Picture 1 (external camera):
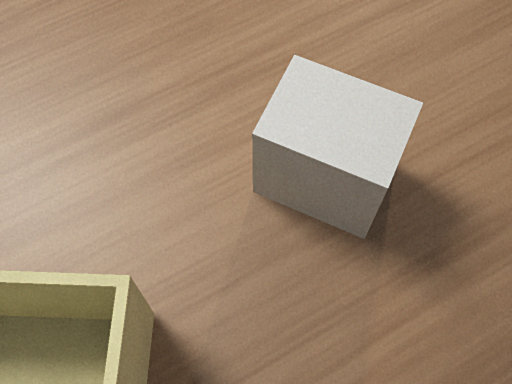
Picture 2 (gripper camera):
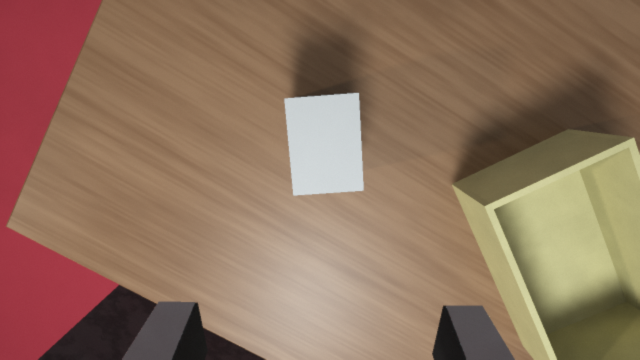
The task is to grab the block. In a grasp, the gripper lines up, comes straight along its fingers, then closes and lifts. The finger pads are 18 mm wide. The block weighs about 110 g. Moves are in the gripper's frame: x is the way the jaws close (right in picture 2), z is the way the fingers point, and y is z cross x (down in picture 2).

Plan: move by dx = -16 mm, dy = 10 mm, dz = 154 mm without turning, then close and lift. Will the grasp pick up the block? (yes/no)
no

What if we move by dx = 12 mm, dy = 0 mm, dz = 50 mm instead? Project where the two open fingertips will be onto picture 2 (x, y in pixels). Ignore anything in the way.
(272, 219) and (431, 221)

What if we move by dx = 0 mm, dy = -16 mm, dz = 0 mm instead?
(193, 281) and (447, 284)

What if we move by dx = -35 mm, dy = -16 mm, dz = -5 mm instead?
(33, 293) and (299, 297)
